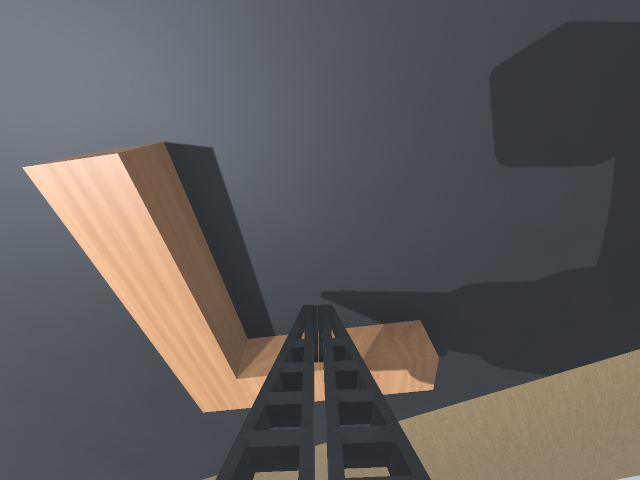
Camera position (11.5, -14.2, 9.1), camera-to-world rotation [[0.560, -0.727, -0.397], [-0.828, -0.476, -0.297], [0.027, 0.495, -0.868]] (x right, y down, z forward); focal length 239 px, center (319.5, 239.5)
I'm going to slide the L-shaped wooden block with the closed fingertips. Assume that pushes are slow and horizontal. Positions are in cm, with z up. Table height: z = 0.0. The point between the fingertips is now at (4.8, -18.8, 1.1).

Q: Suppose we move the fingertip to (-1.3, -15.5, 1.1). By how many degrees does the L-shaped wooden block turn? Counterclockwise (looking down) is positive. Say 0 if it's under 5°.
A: 0

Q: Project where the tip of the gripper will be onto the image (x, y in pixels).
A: (200, 354)

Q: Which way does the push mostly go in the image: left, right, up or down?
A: left

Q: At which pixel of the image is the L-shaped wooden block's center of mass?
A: (258, 333)
